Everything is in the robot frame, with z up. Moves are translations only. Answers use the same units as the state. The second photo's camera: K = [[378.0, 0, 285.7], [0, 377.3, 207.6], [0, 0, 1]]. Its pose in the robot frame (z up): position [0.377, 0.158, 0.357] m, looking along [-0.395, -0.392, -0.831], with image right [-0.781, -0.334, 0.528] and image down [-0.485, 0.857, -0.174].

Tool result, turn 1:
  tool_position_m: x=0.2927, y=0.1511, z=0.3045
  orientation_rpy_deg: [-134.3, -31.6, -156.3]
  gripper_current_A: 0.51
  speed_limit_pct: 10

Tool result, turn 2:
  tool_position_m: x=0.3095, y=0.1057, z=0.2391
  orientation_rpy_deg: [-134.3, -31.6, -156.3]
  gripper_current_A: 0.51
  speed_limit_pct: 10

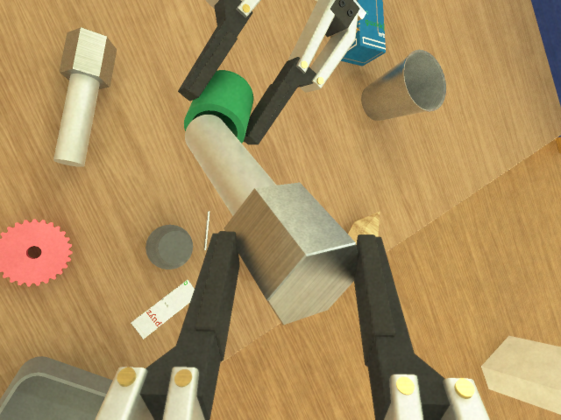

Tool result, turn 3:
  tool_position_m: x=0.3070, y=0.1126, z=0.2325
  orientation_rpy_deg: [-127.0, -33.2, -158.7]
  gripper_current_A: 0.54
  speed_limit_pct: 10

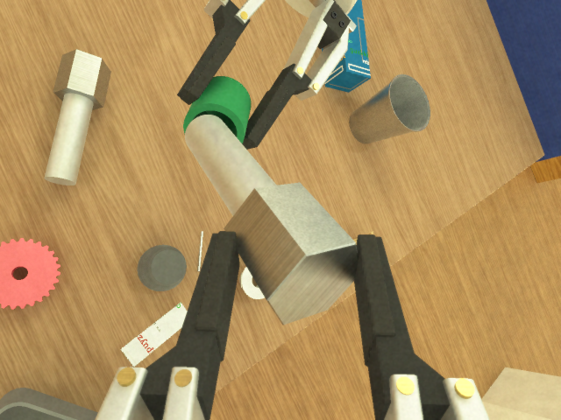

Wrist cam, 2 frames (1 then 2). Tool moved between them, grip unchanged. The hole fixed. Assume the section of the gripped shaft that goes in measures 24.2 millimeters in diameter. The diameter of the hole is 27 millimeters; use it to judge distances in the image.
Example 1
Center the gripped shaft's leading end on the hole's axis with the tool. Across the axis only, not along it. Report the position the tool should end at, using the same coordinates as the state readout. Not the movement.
x=0.3032, y=0.1126, z=0.2325

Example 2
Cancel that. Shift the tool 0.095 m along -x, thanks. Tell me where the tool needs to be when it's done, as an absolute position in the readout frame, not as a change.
x=0.2120, y=0.1126, z=0.2325
